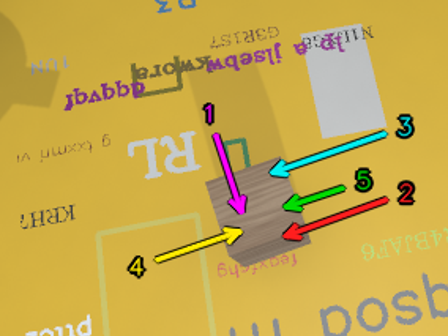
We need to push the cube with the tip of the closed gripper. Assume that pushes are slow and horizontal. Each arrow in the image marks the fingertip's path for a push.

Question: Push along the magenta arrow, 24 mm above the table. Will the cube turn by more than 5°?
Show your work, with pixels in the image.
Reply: The push goes from [215, 135] to [241, 211].
In the image, it goes mostly down.
The center of mass is at [261, 214]. Projected to the push's height, it's at [258, 208].
The push's line passes left of the center of mass.
Pushing down, left of the center of mass, turns it counterclockwise.
Answer: Yes
